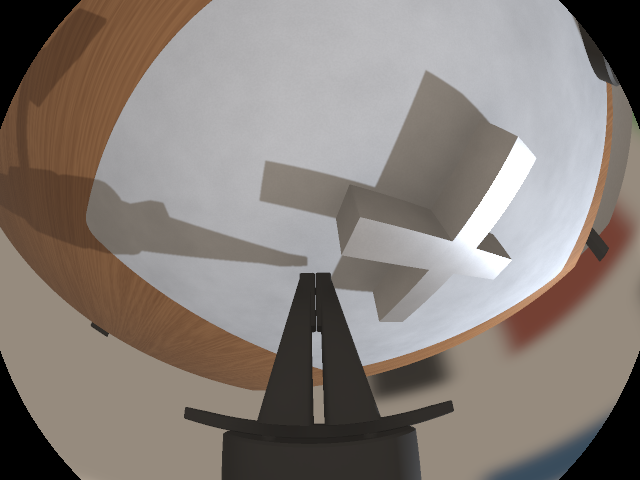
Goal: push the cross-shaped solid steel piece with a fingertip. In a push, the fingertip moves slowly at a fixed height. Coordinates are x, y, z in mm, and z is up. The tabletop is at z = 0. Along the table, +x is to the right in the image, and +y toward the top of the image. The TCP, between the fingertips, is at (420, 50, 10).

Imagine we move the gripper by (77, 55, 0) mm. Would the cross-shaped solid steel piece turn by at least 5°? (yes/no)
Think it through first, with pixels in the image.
The push goes from (315, 276) to (461, 201).
In the image, it goes mostly right.
The center of mass is at (443, 242). Projected to the push's height, it's at (440, 237).
The push's line passes above the center of mass.
Pushing right, above the center of mass, turns it clockwise.
Answer: yes

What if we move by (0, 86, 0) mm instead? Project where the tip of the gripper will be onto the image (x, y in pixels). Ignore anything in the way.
(311, 126)

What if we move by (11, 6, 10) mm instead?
(334, 283)

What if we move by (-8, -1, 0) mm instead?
(302, 278)

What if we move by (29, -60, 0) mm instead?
(350, 319)

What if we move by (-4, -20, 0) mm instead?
(309, 295)

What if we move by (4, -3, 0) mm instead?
(320, 280)
